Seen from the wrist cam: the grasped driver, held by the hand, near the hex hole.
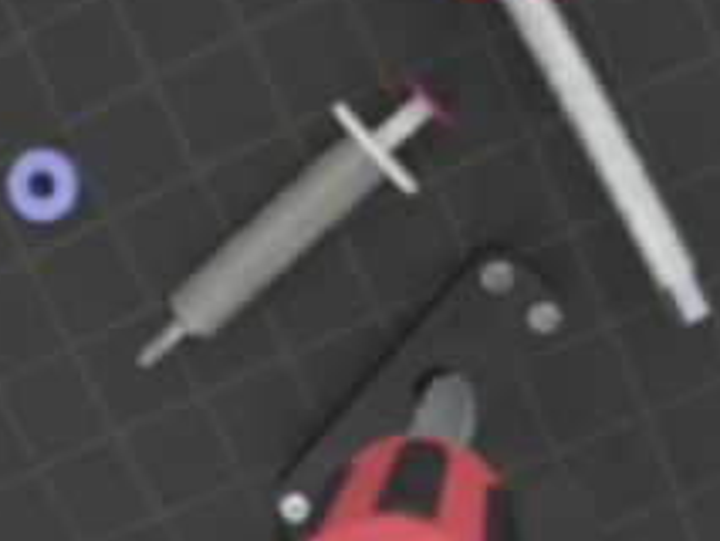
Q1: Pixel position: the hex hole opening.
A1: (436, 389)
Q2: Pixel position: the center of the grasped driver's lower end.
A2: (450, 396)
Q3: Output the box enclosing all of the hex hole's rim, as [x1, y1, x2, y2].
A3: [413, 367, 459, 410]
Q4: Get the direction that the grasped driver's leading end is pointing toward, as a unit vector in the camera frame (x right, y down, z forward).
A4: [0.11, -0.17, 0.98]
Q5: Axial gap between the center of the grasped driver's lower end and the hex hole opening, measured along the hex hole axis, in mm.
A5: Unclear at this size: about 0 to 24 mm. A closer look would settle it.
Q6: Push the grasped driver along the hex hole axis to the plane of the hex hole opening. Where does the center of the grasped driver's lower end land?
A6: (450, 373)
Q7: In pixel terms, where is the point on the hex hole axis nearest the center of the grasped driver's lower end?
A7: (436, 413)
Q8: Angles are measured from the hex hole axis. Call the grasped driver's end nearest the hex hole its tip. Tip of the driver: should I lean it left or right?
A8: Left.
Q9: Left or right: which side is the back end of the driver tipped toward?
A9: Left
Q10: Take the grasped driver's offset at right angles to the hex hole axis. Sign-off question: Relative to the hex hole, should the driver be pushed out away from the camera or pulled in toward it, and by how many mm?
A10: Out away from the camera, 3.5 mm
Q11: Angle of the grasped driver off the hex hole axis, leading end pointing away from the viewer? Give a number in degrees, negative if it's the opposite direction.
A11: 7
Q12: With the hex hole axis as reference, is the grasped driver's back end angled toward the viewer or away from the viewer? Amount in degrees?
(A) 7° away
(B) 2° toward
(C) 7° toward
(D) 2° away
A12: C
